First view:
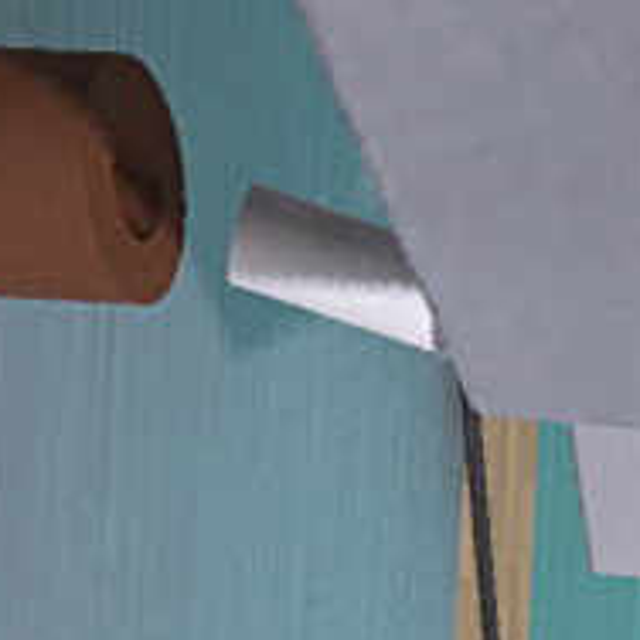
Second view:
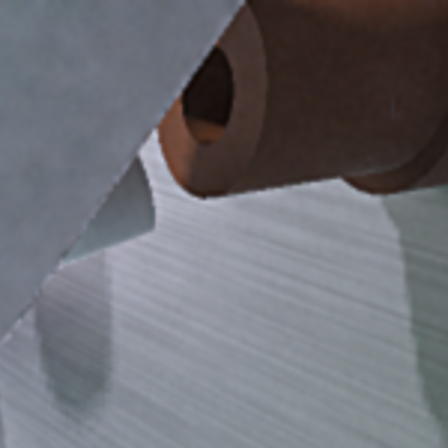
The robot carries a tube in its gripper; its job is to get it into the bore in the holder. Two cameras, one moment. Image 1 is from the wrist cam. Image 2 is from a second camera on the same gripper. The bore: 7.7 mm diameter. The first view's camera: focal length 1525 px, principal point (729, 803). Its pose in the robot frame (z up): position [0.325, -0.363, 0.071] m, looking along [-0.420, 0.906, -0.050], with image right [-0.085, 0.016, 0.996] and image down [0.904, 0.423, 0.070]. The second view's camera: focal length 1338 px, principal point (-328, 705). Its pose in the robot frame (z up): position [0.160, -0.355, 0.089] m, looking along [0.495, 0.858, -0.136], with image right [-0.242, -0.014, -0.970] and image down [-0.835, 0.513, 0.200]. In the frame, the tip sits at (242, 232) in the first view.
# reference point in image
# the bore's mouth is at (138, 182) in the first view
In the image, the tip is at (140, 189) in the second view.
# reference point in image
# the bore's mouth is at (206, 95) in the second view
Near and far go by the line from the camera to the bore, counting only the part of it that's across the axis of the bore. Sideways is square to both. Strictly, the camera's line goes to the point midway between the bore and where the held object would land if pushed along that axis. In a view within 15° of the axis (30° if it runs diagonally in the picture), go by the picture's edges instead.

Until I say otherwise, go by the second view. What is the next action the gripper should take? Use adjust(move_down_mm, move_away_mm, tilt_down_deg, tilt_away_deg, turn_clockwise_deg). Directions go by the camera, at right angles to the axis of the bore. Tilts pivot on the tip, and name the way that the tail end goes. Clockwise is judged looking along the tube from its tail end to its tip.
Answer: adjust(-6.5, -2.4, -13, -16, 0)
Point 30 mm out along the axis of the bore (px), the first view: (568, 204)
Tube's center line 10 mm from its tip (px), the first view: (377, 279)
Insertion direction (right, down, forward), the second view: [0.97, -0.20, 0.14]
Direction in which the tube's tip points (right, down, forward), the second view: [0.93, -0.31, -0.19]
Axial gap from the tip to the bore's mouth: 5 mm
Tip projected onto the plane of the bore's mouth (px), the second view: (191, 181)
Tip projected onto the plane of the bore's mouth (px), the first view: (178, 229)
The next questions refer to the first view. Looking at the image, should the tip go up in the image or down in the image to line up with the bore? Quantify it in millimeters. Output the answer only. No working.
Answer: Up, 3 mm
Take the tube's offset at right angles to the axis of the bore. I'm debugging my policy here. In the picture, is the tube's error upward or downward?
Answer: Downward
